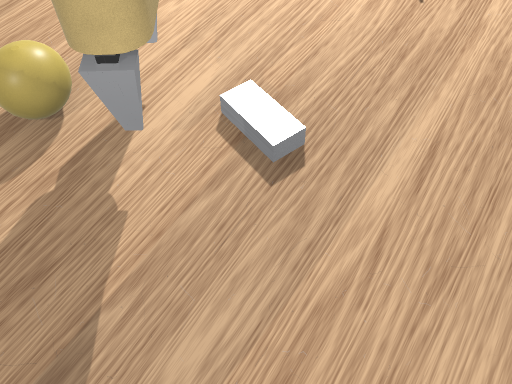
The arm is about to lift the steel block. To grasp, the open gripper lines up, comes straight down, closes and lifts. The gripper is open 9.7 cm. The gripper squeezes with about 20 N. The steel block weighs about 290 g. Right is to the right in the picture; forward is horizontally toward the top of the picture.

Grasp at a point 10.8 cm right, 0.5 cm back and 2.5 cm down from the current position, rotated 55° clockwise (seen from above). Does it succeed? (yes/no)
yes
